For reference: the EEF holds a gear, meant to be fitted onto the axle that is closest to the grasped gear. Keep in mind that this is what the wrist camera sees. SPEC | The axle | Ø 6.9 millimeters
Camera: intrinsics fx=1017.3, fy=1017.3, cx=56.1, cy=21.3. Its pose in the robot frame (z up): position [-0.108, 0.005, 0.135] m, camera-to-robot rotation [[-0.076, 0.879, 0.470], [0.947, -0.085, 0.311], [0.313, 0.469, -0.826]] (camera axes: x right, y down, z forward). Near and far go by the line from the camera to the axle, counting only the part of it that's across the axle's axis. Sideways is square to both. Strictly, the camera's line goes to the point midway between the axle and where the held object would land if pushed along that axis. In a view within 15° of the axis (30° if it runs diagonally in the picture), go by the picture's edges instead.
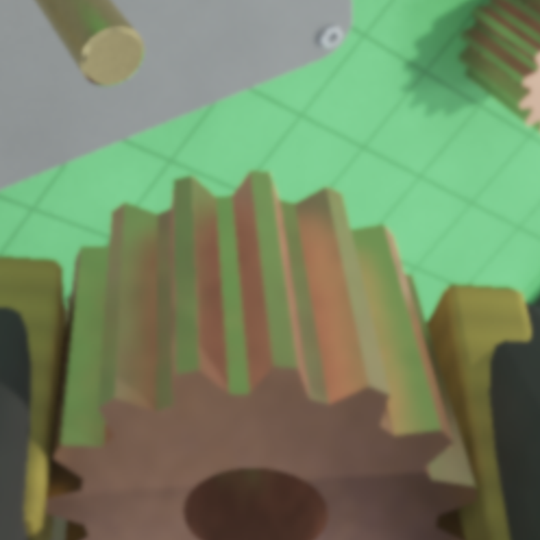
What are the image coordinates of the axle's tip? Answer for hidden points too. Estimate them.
(114, 59)

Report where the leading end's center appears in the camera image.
(237, 305)

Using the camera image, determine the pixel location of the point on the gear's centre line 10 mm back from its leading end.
(246, 415)

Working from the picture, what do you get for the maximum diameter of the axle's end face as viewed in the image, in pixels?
60 px

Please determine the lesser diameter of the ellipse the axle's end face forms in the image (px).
47 px

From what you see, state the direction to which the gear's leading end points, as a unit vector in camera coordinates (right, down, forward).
[0.09, -0.49, 0.86]

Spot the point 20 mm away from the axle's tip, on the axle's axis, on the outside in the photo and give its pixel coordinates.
(201, 179)

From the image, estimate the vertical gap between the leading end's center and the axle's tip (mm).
30.5 mm

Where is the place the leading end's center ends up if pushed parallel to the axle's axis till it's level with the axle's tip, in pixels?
(98, 94)

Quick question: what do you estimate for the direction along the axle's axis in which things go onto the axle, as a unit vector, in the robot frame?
[0.00, 0.00, -1.00]

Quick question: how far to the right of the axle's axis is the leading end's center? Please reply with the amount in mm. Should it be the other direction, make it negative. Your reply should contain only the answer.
-3.3

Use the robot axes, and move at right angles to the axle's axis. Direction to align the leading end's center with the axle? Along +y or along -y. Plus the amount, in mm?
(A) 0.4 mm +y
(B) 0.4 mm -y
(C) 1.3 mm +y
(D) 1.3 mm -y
C

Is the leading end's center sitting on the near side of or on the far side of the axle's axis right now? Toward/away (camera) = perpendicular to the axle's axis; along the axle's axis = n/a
far side

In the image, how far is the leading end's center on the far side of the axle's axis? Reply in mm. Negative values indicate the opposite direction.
+2.5

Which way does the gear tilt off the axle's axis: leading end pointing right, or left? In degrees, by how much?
right, 20°

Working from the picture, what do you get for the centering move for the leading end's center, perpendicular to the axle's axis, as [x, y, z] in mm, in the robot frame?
[-3.9, 1.3, 0.0]

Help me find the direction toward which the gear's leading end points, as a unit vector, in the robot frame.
[-0.04, 0.40, -0.92]

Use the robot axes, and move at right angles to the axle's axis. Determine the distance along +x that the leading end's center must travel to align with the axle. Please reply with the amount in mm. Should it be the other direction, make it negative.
-3.9
